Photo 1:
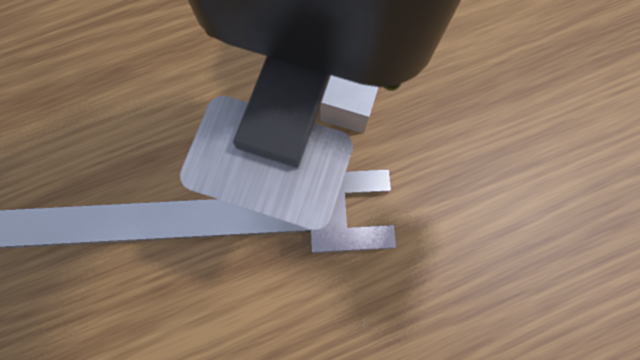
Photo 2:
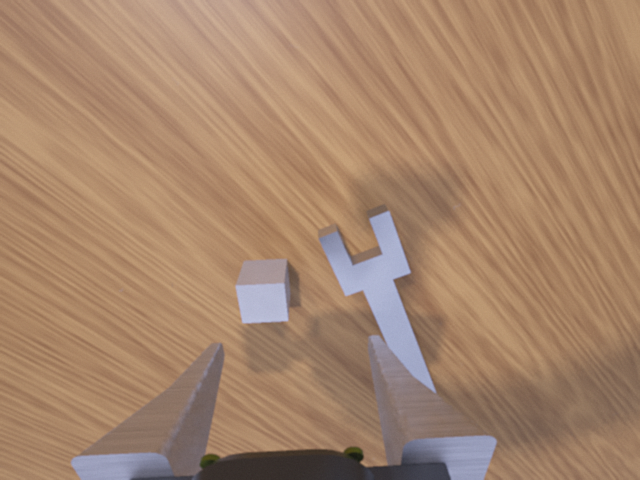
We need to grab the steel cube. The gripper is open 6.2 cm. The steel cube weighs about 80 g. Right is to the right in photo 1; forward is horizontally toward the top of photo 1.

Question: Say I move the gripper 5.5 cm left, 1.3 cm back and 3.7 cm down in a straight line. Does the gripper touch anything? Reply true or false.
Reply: true
